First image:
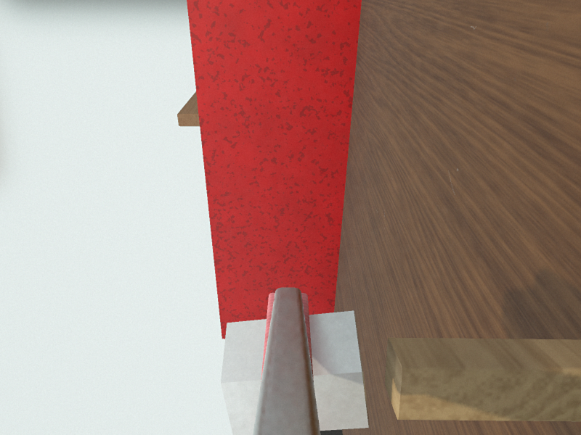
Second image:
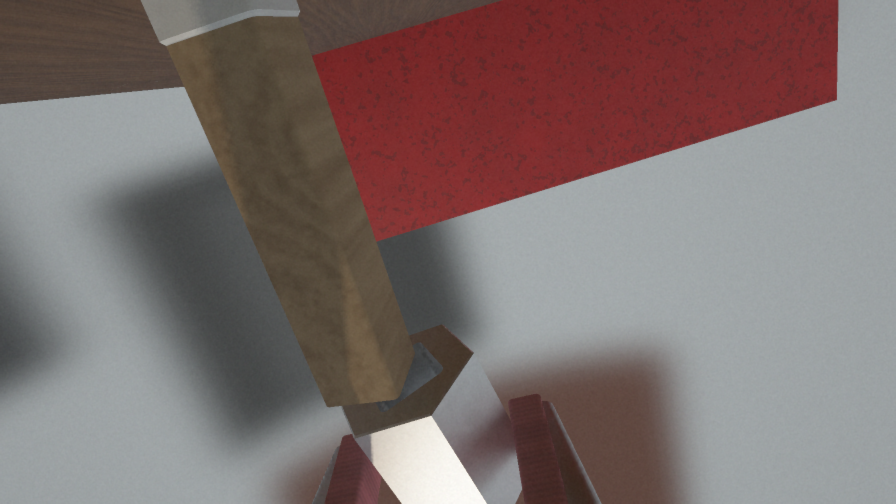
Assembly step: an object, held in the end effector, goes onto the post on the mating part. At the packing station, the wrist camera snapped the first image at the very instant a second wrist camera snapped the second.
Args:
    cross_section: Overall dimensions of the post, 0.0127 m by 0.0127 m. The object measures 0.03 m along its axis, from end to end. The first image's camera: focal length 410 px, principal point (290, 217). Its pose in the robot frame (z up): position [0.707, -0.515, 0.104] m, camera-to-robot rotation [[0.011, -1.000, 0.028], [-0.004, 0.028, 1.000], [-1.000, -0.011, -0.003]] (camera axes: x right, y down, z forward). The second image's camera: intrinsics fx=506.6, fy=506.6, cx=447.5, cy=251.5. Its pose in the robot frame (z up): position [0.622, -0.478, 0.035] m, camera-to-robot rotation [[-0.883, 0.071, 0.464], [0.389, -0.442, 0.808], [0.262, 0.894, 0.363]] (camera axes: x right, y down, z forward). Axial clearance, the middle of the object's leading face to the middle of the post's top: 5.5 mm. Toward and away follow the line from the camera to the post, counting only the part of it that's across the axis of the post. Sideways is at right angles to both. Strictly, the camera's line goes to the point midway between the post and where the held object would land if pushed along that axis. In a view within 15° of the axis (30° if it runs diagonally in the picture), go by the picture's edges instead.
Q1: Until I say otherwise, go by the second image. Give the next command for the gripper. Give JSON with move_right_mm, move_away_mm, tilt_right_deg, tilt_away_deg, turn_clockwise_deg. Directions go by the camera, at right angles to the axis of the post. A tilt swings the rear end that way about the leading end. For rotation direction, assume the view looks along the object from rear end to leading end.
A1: {"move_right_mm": -5.0, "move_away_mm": -6.0, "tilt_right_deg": -10, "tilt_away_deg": 0, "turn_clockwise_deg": -34}
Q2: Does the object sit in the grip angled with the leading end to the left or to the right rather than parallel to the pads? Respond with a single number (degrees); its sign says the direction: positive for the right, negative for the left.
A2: -10
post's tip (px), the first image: (392, 376)
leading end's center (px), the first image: (361, 363)
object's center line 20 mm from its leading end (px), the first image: (279, 369)
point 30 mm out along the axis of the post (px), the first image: (256, 375)
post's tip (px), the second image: (372, 377)
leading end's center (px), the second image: (402, 374)
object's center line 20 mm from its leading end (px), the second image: (447, 446)
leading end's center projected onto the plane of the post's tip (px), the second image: (393, 350)
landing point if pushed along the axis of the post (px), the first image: (384, 363)
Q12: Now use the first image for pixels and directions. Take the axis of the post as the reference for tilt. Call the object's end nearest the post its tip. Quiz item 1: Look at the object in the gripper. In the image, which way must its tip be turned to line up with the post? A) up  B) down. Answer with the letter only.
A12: B
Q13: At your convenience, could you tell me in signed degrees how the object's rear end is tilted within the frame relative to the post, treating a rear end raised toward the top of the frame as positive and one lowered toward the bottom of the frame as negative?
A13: -5°
